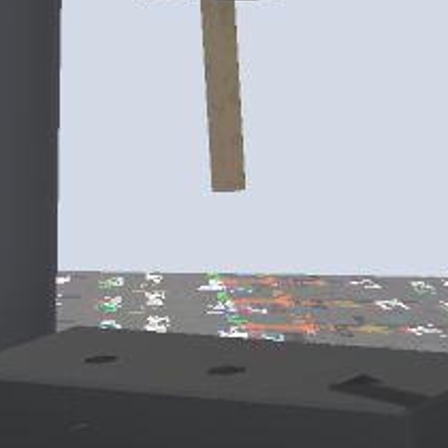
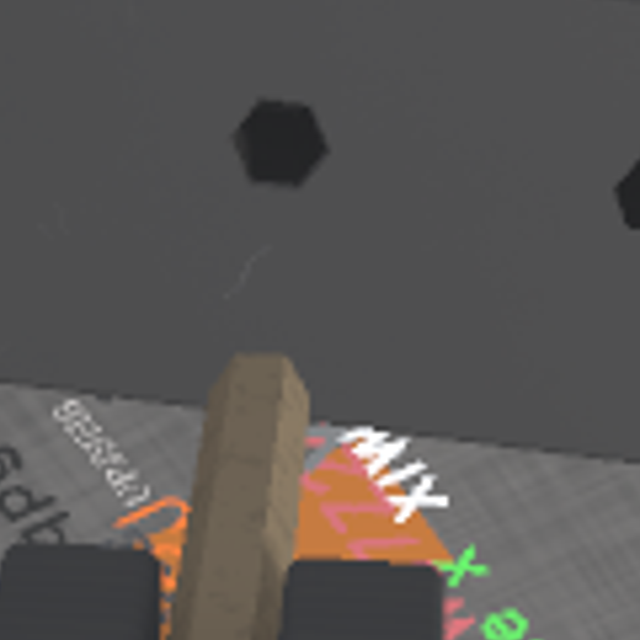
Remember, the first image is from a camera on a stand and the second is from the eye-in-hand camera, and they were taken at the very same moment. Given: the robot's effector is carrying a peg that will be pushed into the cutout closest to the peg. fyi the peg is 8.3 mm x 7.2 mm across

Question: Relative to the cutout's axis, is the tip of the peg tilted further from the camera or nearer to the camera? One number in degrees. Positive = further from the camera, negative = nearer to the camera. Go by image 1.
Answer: 2

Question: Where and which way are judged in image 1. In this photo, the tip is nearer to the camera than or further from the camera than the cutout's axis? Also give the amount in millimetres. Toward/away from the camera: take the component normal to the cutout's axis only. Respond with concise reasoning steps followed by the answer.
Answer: Image 1: tip at [228, 188], cutout at [227, 369]
Image 2: tip at [259, 395], cutout at [278, 144]
Let g be the gap along the axis, d the offset away from image 1's camera, and s the offset to the right in image 1
s ≈ 3.8 mm
In image 1 it looks 38.9 mm out along the axis: 0.97 g + 0.23 d = 38.9
In image 2 it looks 19.7 mm out along the axis: 0.37 g + 0.79 d + 0.49 s = 19.7
Solving: g = 39.1 mm, d = 4.3 mm
Answer: 4.3 mm further

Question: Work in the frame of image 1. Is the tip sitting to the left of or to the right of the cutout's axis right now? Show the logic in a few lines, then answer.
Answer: Tip at [228, 188], cutout at [227, 369]
Gap along the axis ≈ 38.9 mm
Pushed straight in, it lands at [244, 363]
Its miss has a component of 17.6 px to the right
Scale that way ≈ 4.62 px/mm
Offset = 17.6 / 4.62 = 3.8 mm
Answer: right
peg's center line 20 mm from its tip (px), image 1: [223, 97]
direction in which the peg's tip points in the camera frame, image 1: [0.03, 0.97, 0.24]
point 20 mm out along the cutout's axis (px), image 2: [275, 233]
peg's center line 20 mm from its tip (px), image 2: [243, 513]
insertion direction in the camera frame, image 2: [0.02, -0.60, 0.80]
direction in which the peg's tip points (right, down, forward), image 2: [0.06, -0.58, 0.81]
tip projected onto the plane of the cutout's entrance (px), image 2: [267, 204]
